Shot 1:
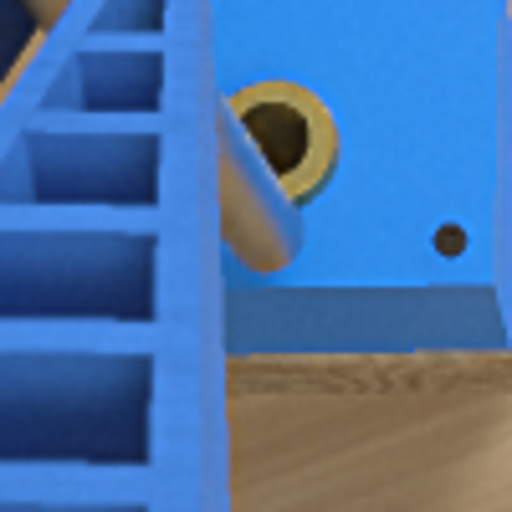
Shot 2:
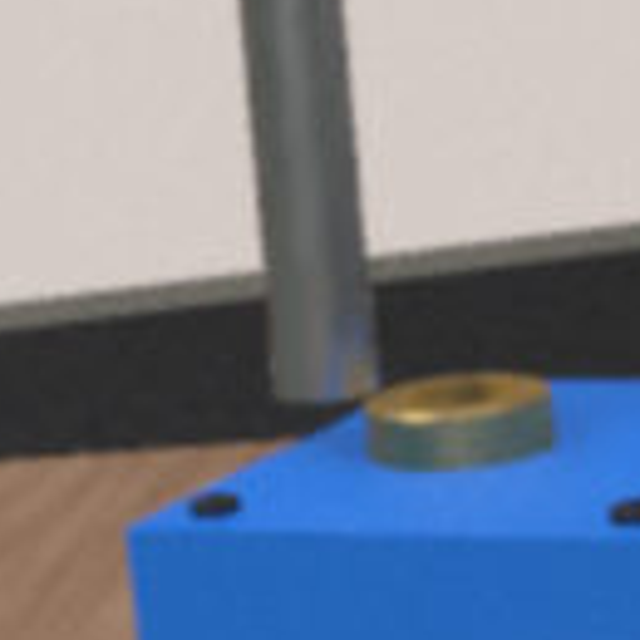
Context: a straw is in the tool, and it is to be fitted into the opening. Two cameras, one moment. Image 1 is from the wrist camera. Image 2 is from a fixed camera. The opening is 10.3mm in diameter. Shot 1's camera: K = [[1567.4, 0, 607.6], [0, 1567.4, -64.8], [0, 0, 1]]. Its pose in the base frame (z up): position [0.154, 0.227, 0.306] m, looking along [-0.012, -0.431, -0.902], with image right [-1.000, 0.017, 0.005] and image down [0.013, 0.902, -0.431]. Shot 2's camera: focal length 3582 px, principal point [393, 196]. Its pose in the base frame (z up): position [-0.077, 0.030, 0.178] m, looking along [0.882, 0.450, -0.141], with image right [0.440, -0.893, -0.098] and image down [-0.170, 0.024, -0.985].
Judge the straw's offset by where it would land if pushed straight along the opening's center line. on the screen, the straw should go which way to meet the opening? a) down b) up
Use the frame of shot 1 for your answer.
b

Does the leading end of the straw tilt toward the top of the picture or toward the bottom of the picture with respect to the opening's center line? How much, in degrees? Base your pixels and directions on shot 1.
0°
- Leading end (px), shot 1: [268, 235]
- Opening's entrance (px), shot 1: [269, 139]
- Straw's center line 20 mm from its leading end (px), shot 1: [232, 187]
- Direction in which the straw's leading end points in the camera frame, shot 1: [0.00, 0.44, 0.90]
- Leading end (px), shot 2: [326, 391]
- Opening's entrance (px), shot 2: [457, 394]
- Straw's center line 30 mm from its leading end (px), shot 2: [295, 51]
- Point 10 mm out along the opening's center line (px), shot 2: [446, 280]
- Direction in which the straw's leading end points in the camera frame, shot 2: [0.09, 0.99, 0.14]
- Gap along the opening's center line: 0.0005 m
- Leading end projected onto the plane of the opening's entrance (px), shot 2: [327, 396]
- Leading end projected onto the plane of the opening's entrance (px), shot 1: [268, 236]
